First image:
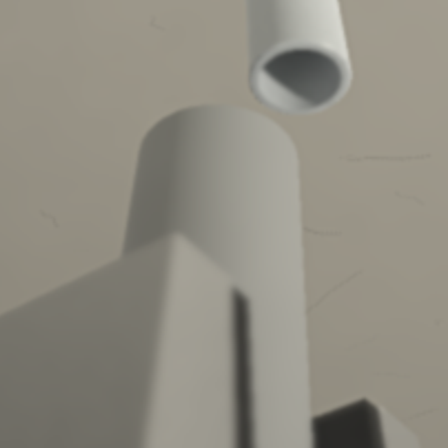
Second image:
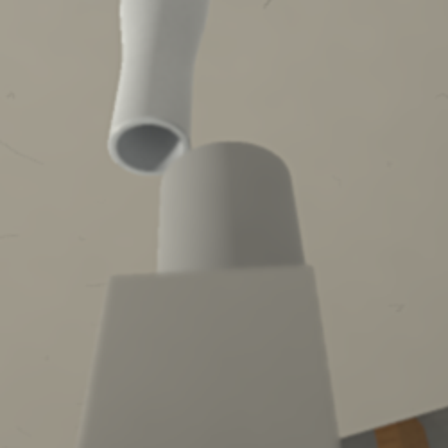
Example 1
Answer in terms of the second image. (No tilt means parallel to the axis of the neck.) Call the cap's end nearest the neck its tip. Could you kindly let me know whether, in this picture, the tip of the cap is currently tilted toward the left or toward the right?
The tip is tilted toward the left.
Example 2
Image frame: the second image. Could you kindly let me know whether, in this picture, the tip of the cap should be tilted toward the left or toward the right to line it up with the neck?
The tip should be tilted toward the right.
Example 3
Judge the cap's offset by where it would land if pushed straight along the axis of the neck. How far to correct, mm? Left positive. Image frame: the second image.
10.2 mm
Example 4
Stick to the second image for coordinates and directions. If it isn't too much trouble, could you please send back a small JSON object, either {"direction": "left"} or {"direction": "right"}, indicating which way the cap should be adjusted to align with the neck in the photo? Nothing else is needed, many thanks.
{"direction": "left"}
